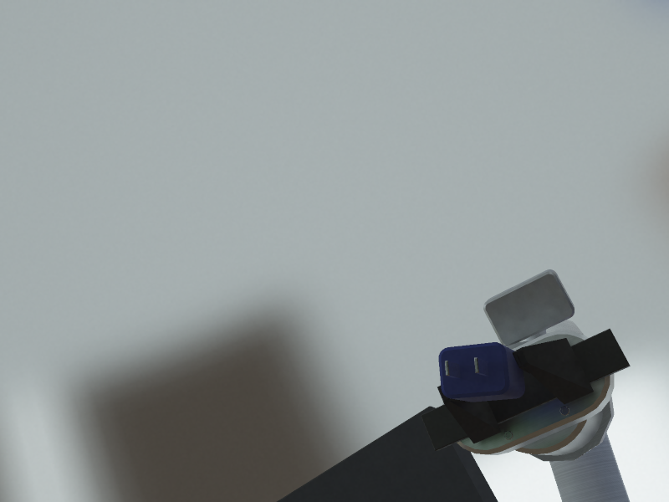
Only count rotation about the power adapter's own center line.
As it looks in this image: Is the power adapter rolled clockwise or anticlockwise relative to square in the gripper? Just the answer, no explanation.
clockwise
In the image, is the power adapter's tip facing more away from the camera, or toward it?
toward
